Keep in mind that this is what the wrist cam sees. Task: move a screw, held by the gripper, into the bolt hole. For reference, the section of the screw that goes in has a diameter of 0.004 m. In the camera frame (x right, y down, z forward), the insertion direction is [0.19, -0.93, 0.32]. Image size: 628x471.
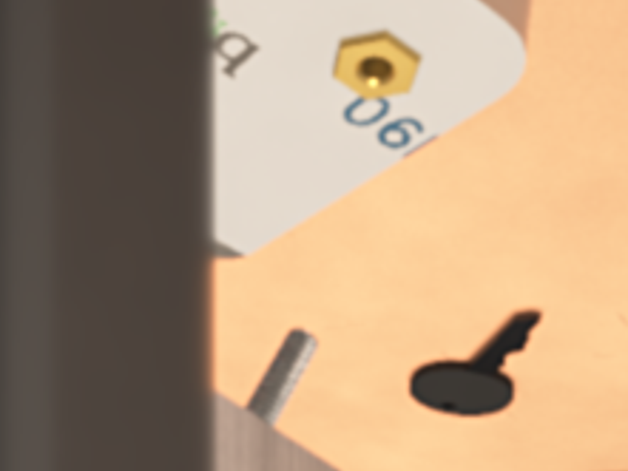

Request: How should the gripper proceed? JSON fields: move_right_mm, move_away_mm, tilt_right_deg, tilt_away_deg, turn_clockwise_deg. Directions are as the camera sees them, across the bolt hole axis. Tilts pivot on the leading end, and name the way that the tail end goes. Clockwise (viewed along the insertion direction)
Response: {"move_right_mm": 2.8, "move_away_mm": 0.1, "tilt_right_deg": 14, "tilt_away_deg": 14, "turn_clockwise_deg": 0}
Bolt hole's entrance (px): (375, 71)
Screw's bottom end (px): (303, 339)
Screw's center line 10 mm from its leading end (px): (268, 400)
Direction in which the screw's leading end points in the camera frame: [0.42, -0.75, 0.51]
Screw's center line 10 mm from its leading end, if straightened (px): (288, 417)
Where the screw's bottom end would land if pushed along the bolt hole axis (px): (353, 67)
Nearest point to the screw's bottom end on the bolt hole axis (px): (326, 343)
